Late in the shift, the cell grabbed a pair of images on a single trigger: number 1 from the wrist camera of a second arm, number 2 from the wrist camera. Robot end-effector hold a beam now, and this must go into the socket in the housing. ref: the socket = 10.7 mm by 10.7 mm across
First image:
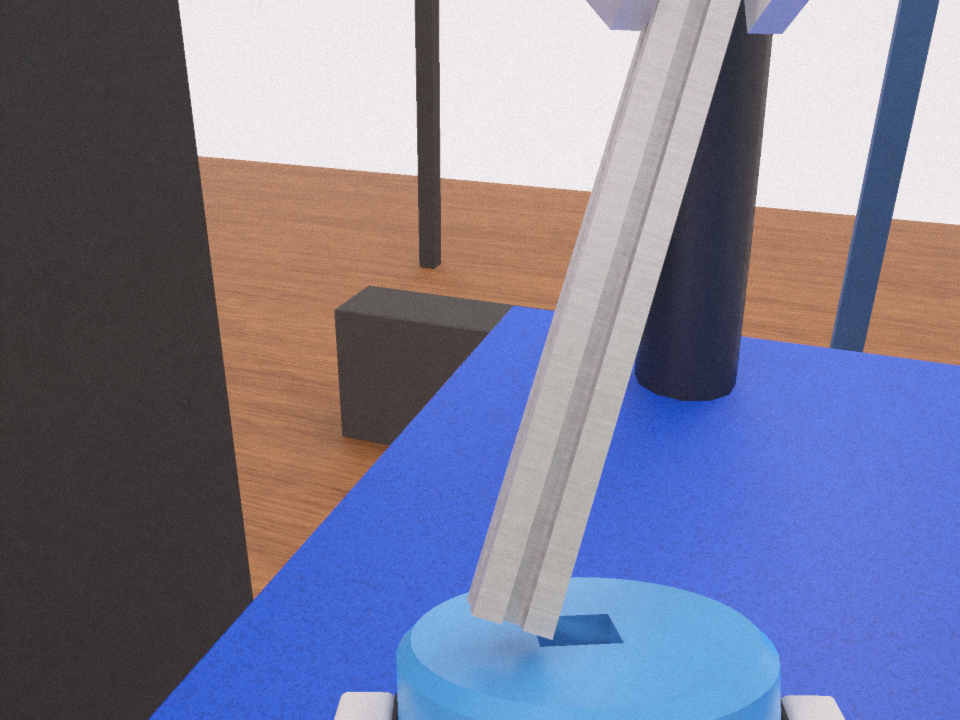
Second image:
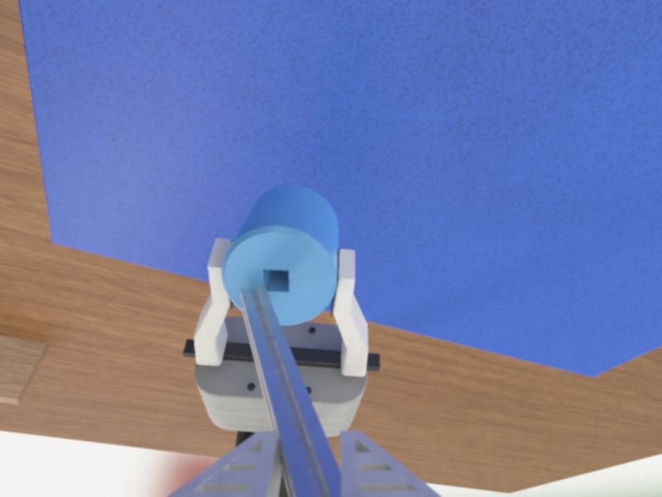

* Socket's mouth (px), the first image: (575, 629)
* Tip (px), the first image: (507, 618)
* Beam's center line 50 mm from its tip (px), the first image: (621, 241)
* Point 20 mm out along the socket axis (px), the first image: (572, 479)
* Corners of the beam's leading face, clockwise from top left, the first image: (466, 598), (540, 620), (552, 639), (472, 615)
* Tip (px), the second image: (253, 298)
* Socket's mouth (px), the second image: (276, 281)
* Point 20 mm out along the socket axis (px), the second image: (268, 308)
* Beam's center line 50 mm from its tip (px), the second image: (275, 366)
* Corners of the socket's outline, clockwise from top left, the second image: (263, 269), (288, 270), (289, 292), (264, 291)
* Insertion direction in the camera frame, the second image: [0.03, -0.46, 0.89]
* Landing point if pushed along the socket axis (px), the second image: (255, 292)
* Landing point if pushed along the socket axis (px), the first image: (508, 651)
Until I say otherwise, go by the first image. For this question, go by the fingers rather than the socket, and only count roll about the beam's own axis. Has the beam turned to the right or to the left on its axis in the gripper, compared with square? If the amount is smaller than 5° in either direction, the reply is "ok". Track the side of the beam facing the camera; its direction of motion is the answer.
ok
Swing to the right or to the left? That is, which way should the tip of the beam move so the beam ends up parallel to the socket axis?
Right
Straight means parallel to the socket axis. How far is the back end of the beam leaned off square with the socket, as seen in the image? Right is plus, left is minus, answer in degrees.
18°
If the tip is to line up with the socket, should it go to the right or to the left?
Right
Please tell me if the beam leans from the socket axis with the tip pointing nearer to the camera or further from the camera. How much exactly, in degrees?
Nearer, 10°
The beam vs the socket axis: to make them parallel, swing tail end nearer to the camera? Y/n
Yes
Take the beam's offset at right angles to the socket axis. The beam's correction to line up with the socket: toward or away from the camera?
Away
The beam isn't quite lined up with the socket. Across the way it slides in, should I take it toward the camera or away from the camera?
away
